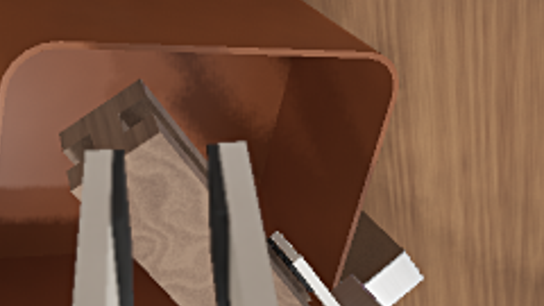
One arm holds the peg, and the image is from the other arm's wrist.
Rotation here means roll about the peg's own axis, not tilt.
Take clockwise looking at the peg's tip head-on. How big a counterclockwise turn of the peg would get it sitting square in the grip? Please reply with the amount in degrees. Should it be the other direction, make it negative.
11

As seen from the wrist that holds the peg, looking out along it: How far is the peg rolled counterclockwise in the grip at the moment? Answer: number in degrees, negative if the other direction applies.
11

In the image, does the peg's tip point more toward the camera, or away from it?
toward

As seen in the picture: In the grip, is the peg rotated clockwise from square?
yes

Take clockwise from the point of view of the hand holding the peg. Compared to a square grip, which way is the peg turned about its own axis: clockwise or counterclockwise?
counterclockwise
